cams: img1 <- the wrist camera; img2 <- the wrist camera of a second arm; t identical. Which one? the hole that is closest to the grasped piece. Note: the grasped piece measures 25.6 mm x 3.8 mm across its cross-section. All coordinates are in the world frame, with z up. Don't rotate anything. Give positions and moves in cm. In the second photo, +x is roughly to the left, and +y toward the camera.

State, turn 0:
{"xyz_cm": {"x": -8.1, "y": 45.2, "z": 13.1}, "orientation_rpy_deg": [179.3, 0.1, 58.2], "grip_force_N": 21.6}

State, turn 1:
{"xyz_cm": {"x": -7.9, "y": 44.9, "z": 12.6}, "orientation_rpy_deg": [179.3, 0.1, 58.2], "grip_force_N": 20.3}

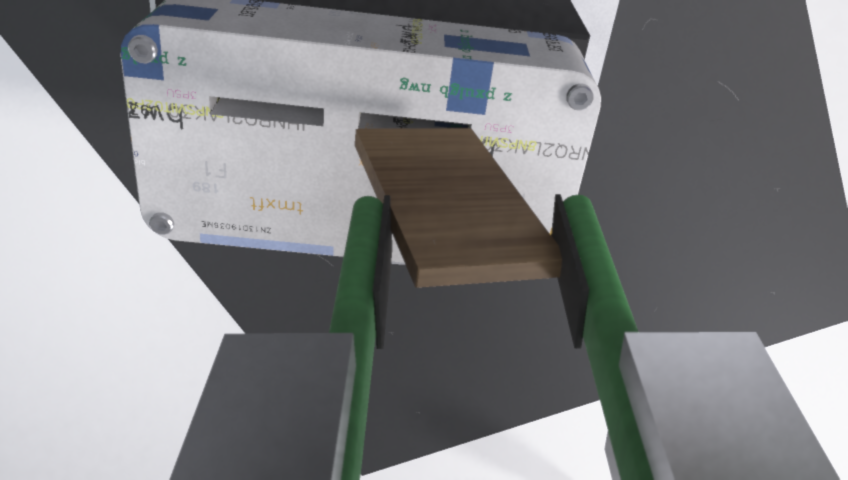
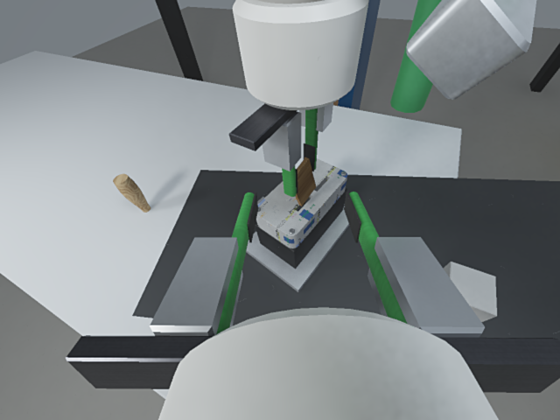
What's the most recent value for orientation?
[179.3, 0.1, 58.2]
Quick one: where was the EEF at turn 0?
{"x": -8.1, "y": 45.2, "z": 13.1}
